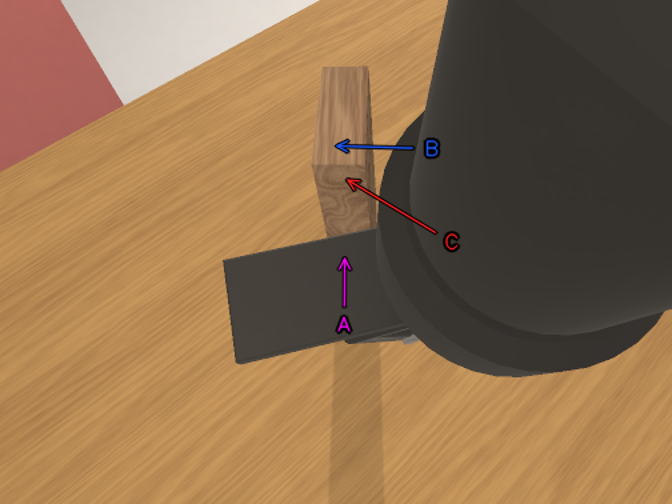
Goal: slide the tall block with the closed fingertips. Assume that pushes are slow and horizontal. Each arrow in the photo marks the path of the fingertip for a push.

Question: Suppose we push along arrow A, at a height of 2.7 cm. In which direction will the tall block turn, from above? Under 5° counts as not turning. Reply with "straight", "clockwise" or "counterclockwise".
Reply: straight
